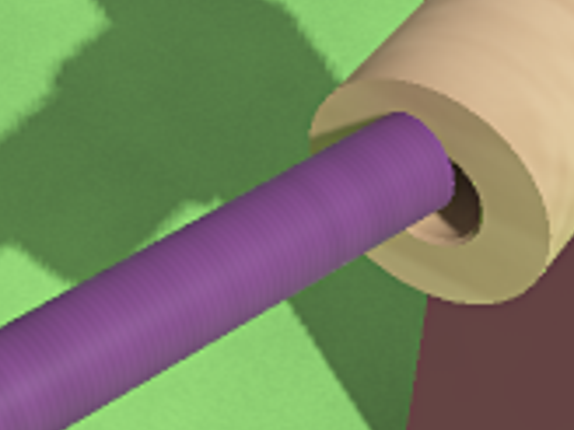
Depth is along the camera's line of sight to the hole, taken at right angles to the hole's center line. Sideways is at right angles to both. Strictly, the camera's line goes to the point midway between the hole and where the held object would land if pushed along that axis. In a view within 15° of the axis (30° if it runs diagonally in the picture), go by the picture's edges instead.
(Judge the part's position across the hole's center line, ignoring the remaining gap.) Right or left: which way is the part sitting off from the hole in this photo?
left

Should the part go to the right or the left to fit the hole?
It should go to the right.

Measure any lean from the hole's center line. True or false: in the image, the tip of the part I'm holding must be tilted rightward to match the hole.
False

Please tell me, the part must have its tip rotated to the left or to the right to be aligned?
To the left.

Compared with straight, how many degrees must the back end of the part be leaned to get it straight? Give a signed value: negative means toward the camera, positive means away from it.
-6°

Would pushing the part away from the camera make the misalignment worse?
No

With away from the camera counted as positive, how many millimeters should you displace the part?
3 mm

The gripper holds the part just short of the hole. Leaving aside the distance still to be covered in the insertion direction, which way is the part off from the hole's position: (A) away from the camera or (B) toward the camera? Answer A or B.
B
